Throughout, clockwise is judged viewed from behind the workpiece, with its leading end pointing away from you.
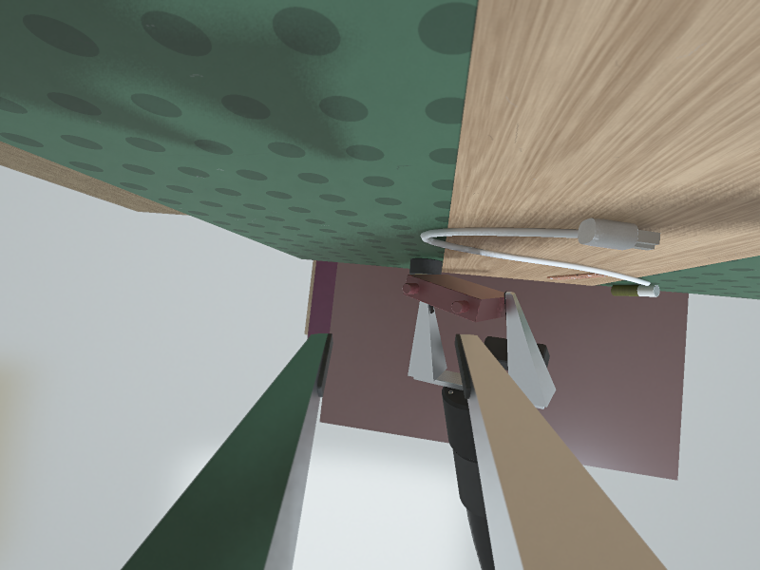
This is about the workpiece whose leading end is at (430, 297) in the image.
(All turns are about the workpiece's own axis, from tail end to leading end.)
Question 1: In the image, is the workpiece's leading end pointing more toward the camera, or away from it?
toward
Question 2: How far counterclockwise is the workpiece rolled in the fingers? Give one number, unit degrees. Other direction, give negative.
14
